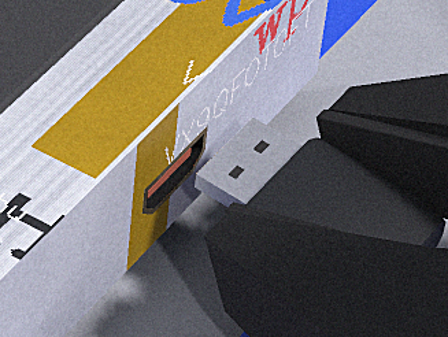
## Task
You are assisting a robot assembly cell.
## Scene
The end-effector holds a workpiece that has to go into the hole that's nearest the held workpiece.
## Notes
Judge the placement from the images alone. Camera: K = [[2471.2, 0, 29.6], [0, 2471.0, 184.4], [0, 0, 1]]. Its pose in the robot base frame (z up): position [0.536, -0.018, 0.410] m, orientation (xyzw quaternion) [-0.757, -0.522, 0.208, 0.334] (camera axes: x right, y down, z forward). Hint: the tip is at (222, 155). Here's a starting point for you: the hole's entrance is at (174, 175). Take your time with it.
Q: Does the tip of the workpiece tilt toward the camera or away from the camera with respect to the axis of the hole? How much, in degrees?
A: toward, 1°
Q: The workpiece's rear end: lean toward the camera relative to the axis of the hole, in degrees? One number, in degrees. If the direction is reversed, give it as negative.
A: -1
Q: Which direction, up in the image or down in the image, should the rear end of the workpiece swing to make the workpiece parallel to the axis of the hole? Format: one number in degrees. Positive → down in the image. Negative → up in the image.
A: -5
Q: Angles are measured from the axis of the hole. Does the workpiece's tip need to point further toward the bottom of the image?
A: Yes
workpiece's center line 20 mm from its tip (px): (341, 226)
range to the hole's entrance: 34.8 cm
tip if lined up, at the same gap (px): (201, 188)
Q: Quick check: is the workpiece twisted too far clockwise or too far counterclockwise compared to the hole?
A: counterclockwise
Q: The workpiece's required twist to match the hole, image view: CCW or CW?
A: CW
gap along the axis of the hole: 5 mm
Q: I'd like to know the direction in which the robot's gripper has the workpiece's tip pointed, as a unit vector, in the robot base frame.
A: [-0.86, -0.51, 0.07]
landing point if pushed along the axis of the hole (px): (194, 142)
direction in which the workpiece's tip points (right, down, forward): [-0.79, -0.49, 0.37]
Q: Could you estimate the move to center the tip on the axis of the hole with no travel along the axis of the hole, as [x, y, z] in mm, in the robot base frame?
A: [2.7, -4.1, -2.7]
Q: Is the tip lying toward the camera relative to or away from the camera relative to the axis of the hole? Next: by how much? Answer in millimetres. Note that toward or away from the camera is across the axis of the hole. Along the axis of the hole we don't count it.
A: away, 1 mm
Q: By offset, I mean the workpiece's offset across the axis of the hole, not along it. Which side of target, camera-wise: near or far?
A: Far.
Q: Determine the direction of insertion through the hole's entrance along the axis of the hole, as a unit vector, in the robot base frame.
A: [-0.83, -0.55, 0.00]
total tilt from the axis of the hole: 5°
